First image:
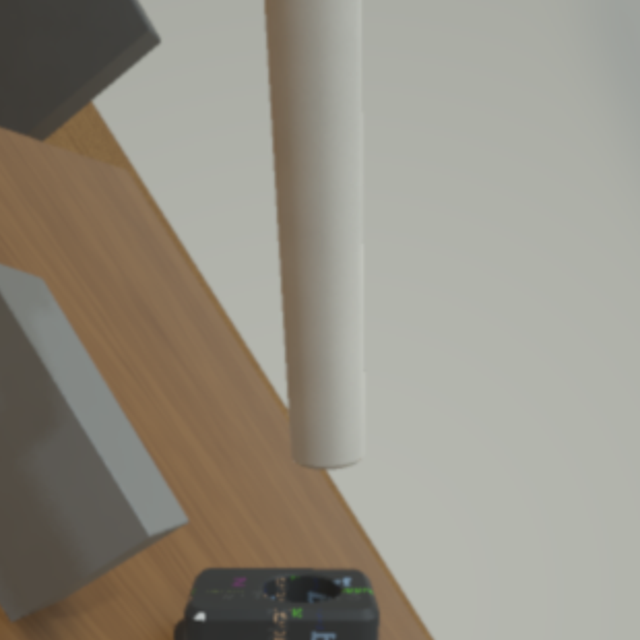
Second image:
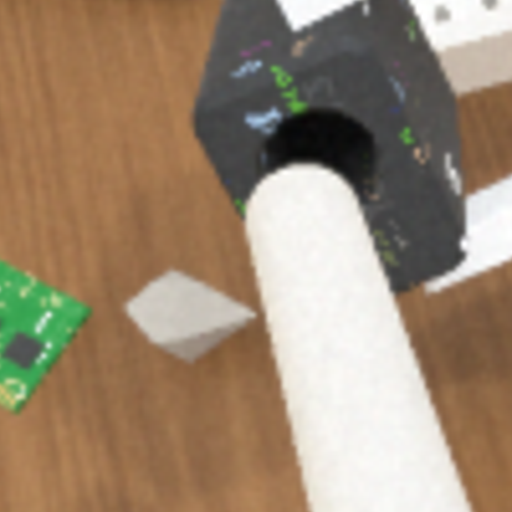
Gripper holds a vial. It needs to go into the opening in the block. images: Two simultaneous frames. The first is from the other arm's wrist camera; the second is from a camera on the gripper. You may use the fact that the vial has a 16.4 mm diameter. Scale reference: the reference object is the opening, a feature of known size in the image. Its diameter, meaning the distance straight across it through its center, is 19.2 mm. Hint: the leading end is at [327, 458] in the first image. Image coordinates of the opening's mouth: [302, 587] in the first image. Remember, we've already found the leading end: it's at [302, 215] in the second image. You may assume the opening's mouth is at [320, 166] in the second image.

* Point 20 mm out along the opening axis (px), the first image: [303, 505]
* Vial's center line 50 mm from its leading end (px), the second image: [351, 381]
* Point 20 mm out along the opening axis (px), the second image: [315, 217]
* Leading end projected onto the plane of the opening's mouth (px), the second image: [311, 136]
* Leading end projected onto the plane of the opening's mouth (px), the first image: [324, 588]
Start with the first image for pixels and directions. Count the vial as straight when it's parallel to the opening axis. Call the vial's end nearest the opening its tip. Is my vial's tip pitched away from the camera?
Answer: Yes.
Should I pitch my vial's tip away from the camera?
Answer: No.
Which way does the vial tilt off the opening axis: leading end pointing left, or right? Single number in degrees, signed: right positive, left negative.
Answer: 4
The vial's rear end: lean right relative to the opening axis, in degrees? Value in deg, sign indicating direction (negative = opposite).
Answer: -4
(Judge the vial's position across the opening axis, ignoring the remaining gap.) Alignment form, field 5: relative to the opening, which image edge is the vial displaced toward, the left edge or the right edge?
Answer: Right edge
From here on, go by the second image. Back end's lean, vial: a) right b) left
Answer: a
